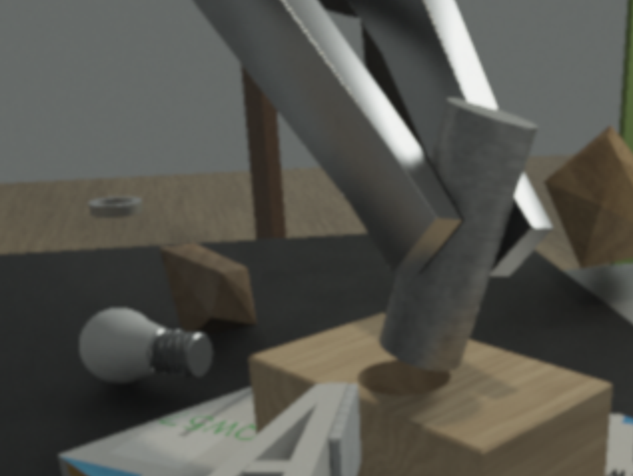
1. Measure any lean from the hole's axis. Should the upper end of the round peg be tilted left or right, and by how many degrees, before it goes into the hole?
Left, 17 degrees

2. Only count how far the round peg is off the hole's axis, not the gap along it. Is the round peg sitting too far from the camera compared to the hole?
No

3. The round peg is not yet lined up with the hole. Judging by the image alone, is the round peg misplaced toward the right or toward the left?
Toward the right

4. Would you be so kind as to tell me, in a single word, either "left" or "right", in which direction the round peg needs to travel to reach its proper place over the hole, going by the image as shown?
left

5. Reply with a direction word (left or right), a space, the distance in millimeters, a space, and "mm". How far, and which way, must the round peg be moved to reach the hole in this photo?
left 4 mm
